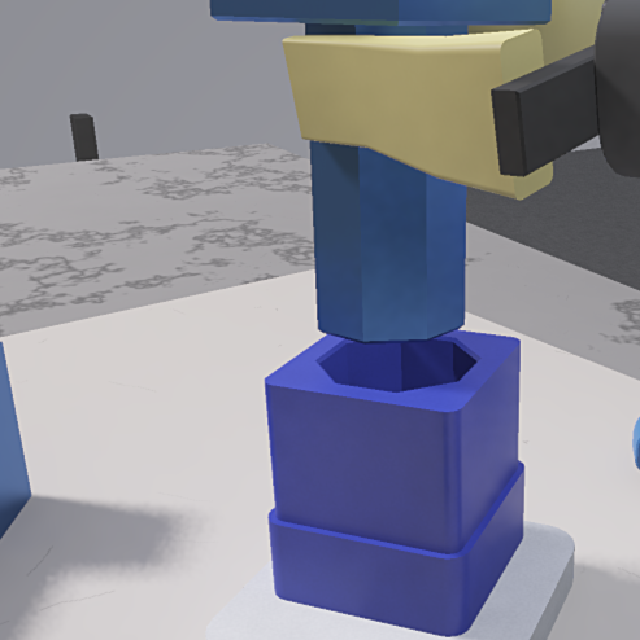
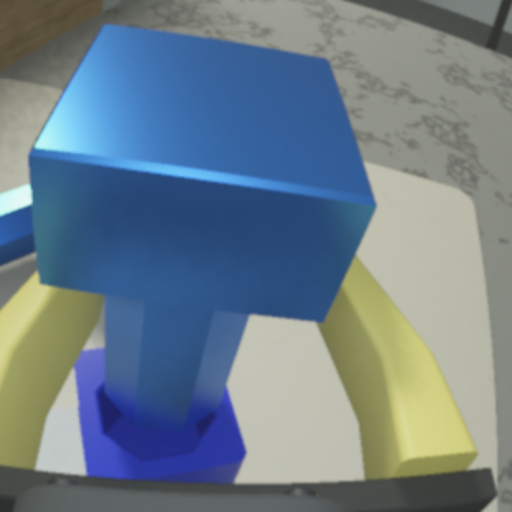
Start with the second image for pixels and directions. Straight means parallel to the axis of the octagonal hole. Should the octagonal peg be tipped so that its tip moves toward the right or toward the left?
Its tip should move toward the right.
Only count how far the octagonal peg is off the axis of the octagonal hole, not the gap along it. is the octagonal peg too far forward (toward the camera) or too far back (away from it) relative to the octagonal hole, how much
too far back, 4.3 mm
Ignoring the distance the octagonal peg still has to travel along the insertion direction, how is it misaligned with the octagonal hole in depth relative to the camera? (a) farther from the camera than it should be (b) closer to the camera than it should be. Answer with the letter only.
a
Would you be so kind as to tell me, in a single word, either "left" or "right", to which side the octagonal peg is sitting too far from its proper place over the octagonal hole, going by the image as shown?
right
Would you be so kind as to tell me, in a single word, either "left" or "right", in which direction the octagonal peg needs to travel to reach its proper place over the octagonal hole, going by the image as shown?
left
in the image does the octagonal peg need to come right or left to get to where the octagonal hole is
left
